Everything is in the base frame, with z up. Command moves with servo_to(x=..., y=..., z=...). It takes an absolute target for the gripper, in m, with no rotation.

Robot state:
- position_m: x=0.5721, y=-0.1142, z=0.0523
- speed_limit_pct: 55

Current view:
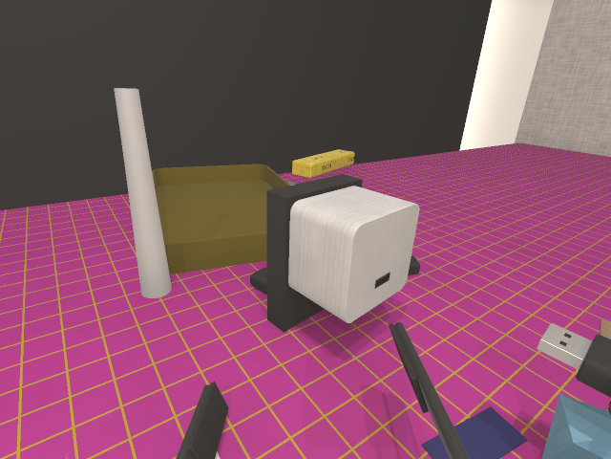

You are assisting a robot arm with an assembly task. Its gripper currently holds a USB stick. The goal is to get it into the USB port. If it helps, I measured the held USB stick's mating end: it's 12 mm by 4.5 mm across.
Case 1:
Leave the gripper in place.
servo_to(x=0.5721, y=-0.1142, z=0.0523)
